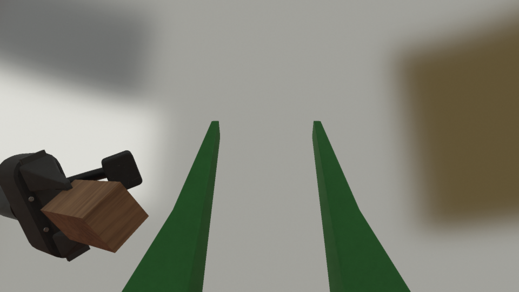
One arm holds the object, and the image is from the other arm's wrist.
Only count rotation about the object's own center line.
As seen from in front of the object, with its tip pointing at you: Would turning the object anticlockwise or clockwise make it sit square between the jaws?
clockwise

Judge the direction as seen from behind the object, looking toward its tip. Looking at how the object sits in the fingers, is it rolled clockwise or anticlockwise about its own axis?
clockwise

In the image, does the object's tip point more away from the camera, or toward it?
toward
